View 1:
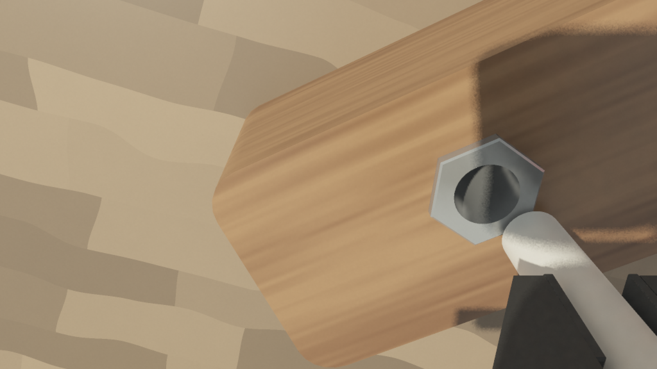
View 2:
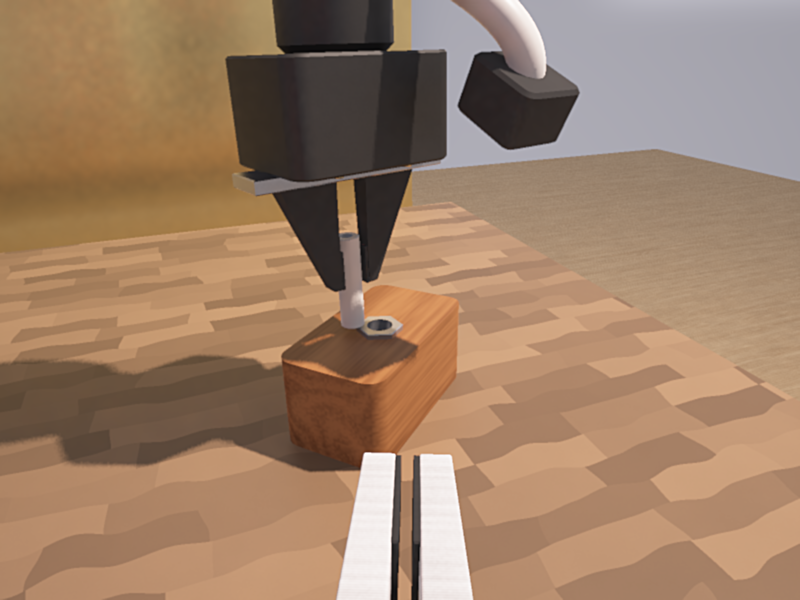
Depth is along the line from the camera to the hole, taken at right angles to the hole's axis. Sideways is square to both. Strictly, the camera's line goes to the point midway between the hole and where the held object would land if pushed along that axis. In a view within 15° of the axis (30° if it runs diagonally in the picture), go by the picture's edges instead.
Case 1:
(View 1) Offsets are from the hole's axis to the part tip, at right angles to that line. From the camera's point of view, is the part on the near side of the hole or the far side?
The far side.
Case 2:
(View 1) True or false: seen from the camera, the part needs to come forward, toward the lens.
True
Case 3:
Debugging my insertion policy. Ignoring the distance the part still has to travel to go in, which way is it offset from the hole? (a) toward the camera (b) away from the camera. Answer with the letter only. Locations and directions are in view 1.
b
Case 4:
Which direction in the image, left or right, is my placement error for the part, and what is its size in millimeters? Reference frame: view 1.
Right, 2.5 mm
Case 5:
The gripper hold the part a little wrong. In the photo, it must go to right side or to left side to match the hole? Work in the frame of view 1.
Left side
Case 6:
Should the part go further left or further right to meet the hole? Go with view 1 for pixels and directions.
left
